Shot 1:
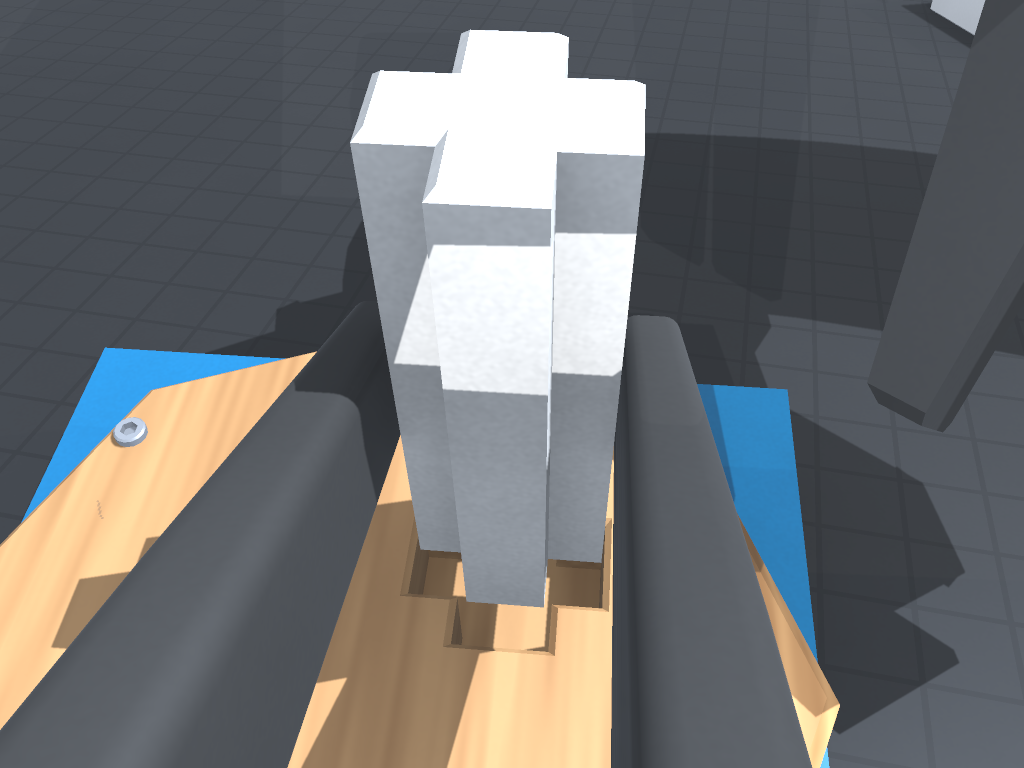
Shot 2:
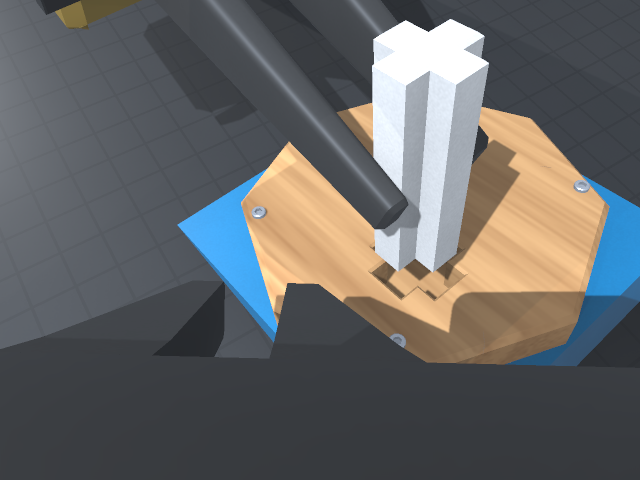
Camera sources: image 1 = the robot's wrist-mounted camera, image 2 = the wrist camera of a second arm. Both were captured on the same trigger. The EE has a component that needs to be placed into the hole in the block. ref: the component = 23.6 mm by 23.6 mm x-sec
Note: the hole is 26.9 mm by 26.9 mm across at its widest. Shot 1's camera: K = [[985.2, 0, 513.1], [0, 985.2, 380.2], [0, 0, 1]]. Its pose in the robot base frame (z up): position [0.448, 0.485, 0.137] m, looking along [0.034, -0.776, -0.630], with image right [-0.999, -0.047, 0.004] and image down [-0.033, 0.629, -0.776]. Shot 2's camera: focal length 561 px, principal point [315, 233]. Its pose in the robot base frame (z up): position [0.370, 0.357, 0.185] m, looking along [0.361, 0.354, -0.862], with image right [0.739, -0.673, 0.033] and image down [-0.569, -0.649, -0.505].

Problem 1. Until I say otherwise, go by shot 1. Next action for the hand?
It's lined up and straight, so push it straight in.
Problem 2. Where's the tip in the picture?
[513, 527]
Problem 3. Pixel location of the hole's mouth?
[508, 555]
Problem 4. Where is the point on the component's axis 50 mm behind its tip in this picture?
[505, 251]
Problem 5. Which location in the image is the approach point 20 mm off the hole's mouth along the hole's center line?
[506, 475]
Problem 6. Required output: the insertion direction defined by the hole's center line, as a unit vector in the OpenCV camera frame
[0.01, 0.64, 0.77]
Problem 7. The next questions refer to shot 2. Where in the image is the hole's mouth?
[417, 259]
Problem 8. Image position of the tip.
[414, 242]
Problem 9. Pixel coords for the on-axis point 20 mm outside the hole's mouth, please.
[420, 217]
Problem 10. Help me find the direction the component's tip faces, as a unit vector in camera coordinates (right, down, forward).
[0.09, 0.63, 0.77]
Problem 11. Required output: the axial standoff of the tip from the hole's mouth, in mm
8.9 mm
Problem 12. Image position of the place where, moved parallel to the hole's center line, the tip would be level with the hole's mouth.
[413, 259]
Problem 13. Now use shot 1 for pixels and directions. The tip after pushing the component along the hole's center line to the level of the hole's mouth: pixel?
[514, 561]
